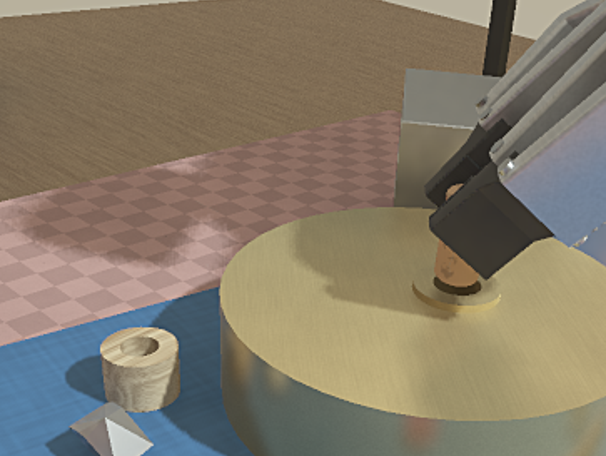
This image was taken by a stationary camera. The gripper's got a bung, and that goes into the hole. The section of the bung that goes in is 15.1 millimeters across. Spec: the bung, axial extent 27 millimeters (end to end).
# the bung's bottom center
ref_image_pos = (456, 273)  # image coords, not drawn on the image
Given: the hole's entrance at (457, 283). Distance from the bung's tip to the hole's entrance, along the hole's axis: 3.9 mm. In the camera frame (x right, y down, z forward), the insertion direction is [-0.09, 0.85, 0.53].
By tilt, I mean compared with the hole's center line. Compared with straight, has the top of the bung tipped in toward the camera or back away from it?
It has tipped 8 degrees in toward the camera.
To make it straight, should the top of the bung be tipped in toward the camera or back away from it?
It should be tipped 8 degrees back away from the camera.
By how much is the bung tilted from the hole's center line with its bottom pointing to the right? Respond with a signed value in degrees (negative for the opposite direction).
-4
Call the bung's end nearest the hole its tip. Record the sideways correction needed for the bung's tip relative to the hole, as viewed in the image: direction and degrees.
Right, 4°
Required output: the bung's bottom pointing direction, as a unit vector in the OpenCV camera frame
[-0.13, 0.75, 0.64]
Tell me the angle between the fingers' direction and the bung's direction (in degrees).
37
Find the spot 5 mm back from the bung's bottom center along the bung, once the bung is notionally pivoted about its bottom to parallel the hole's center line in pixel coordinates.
(458, 258)
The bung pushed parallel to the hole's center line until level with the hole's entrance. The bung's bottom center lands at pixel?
(454, 284)
